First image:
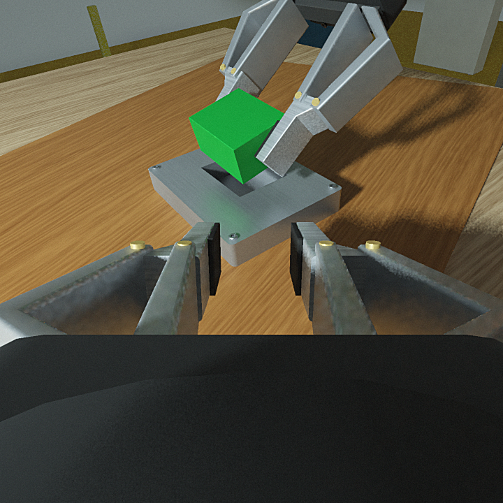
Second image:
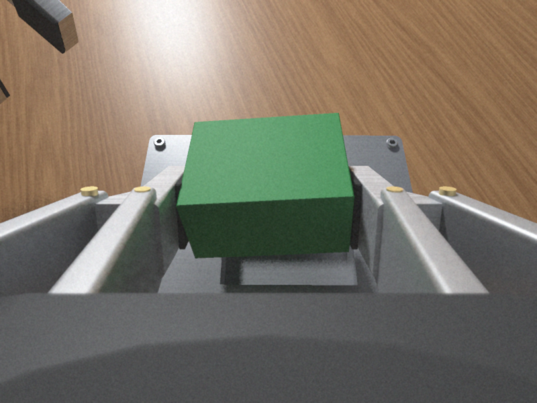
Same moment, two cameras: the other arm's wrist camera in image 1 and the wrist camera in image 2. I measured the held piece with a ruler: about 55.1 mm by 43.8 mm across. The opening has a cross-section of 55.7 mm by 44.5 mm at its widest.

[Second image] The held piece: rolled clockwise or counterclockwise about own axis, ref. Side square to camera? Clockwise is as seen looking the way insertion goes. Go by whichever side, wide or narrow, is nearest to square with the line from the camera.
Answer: Clockwise
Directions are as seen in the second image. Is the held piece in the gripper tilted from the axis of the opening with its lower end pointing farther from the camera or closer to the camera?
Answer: Closer
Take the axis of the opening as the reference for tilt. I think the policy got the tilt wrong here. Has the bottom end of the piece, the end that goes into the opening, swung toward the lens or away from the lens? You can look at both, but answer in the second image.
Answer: toward
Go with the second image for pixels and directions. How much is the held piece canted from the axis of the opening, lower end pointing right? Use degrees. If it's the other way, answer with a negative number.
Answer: +5
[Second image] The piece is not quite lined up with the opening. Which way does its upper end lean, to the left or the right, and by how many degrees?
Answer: To the left, 5°
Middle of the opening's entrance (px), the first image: x=243, y=171
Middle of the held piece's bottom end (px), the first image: x=245, y=150
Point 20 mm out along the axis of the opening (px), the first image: x=240, y=147
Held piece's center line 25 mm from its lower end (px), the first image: x=237, y=120
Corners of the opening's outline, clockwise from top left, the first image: x=200, y=167, x=246, y=149, x=288, y=174, x=239, y=197
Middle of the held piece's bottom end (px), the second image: x=271, y=210
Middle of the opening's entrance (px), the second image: x=287, y=235
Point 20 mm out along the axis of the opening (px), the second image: x=289, y=212
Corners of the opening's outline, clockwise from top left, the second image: x=226, y=191, x=347, y=192, x=357, y=285, x=219, y=284
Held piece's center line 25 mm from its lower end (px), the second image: x=265, y=162
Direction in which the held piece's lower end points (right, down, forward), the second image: [0.08, 0.68, 0.73]
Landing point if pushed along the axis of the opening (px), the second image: x=271, y=233
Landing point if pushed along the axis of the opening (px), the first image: x=247, y=175
